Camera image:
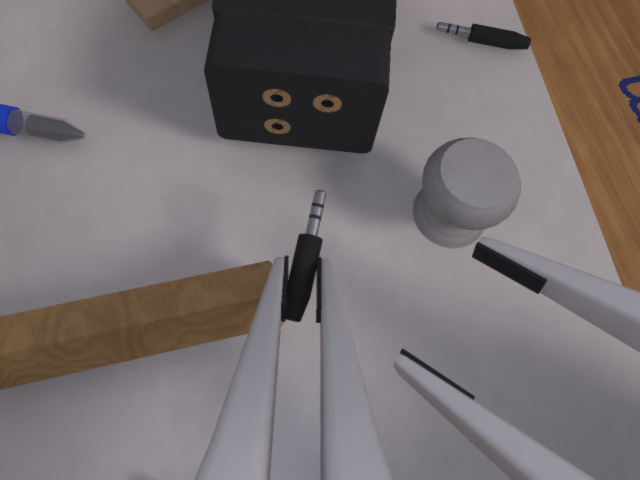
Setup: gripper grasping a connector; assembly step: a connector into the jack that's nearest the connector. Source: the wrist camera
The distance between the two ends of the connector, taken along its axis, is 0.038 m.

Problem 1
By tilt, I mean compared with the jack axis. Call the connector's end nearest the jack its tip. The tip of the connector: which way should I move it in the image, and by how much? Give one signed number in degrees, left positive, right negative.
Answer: 7°
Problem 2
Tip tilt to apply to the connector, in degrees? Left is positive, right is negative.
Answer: +7°
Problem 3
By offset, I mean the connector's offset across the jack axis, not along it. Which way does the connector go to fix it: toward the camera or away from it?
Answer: Toward the camera, 0.8 mm.
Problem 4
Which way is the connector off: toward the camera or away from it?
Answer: Away from the camera, 0.8 mm.
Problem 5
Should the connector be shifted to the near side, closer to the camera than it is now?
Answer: Yes
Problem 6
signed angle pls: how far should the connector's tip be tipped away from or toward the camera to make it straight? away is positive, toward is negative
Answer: +7°
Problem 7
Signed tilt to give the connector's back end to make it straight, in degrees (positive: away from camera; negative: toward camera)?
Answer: -7°
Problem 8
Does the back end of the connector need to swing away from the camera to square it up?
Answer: No
